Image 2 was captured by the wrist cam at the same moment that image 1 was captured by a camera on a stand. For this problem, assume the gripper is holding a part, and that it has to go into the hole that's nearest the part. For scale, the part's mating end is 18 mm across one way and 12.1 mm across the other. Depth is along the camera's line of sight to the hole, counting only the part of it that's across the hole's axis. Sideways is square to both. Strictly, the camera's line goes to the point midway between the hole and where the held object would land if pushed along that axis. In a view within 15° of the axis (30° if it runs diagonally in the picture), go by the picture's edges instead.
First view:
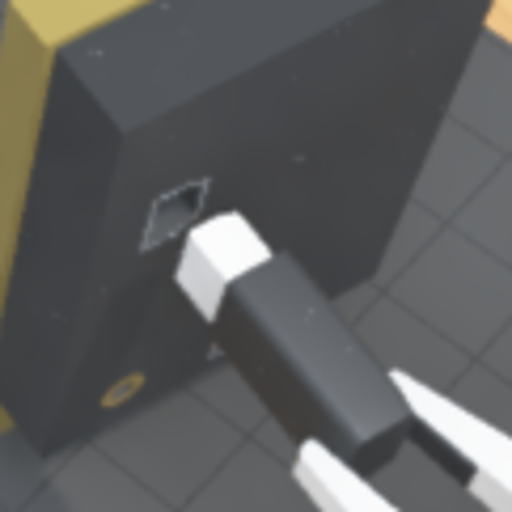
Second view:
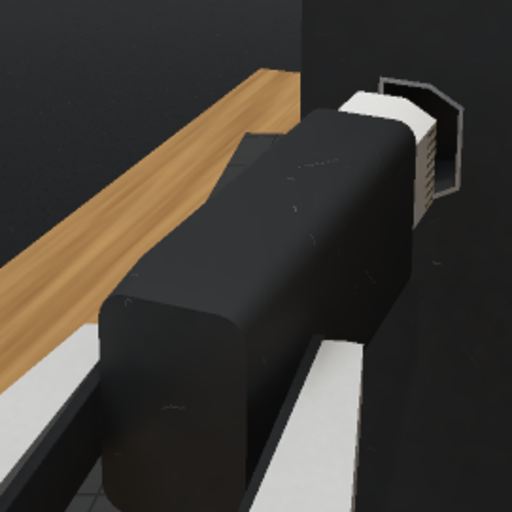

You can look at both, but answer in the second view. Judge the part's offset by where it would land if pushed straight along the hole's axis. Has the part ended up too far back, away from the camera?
No
